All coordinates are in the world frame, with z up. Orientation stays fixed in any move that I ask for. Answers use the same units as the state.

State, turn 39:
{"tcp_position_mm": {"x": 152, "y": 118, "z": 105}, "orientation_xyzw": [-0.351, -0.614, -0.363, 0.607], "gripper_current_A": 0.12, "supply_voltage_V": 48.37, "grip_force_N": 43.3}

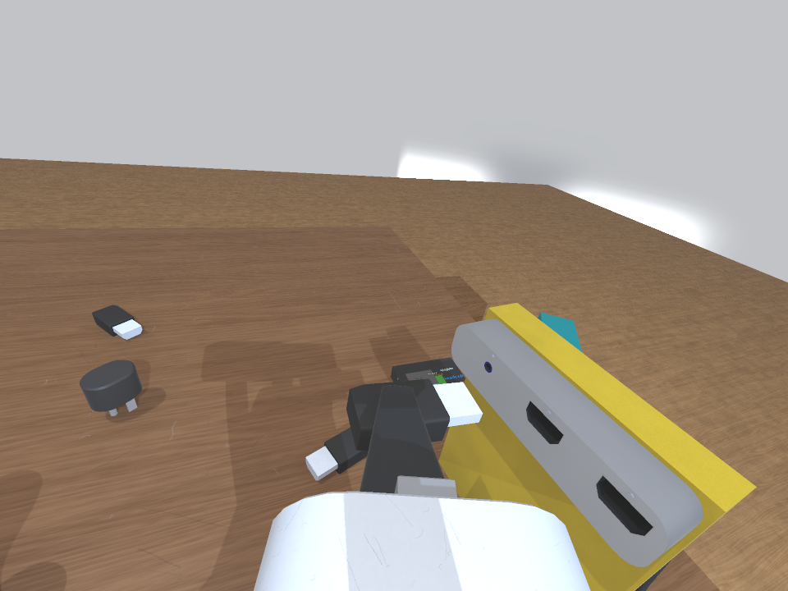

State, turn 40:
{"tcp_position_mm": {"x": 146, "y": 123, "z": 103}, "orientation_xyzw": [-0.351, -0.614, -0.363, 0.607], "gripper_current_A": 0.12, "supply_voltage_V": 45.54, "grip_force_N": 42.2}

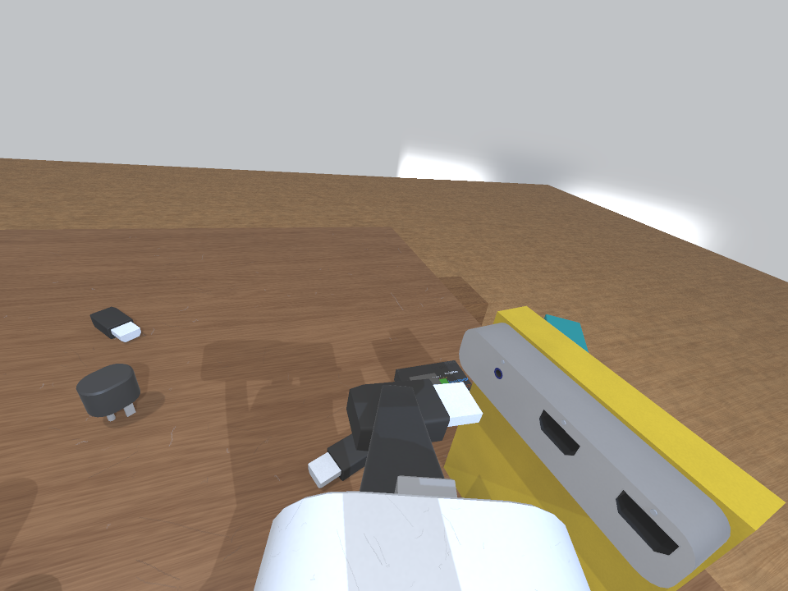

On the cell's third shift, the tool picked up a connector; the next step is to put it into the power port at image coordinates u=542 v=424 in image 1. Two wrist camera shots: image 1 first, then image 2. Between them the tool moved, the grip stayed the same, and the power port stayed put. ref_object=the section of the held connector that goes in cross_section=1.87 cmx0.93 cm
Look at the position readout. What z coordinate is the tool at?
103
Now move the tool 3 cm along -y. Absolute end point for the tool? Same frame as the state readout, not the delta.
{"x": 146, "y": 93, "z": 103}
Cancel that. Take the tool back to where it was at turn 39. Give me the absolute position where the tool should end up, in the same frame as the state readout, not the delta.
{"x": 152, "y": 118, "z": 105}
